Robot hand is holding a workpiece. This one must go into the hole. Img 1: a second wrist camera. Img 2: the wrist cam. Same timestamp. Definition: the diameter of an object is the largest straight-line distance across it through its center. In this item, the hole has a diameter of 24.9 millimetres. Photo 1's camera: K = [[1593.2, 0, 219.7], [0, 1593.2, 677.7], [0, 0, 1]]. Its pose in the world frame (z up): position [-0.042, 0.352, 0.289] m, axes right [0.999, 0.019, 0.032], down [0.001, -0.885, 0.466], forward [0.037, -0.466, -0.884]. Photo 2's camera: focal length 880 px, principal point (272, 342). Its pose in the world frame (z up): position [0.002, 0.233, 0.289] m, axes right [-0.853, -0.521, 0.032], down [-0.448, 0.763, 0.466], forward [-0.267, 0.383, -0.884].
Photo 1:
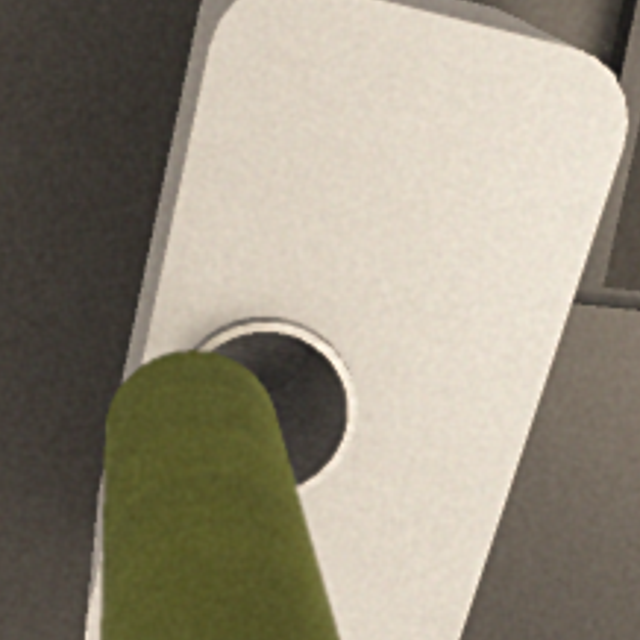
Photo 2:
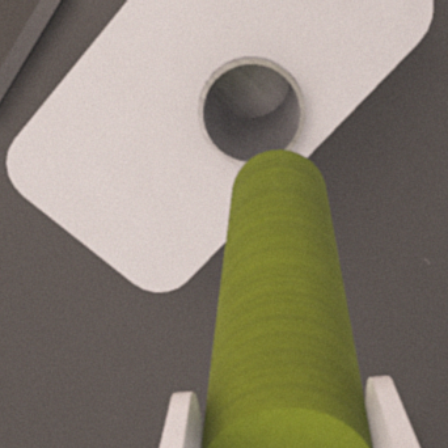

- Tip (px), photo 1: (191, 434)
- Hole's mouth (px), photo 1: (264, 414)
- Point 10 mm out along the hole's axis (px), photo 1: (268, 437)
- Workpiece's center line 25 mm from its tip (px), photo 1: (200, 503)
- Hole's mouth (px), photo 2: (251, 114)
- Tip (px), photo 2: (279, 196)
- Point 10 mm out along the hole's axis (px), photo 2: (252, 124)
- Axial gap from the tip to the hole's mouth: 29.8 mm
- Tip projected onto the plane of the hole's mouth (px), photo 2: (274, 160)
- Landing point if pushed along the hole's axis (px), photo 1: (188, 366)
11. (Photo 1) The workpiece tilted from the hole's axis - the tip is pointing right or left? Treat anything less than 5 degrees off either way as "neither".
neither
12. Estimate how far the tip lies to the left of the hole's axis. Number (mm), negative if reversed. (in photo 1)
10.2
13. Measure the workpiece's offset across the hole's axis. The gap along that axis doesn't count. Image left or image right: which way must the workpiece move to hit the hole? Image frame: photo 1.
Image right
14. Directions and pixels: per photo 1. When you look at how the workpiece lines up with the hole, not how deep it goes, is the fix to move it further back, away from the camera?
Yes
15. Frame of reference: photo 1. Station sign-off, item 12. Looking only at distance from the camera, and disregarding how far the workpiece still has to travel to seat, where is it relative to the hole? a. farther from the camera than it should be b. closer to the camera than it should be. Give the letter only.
b
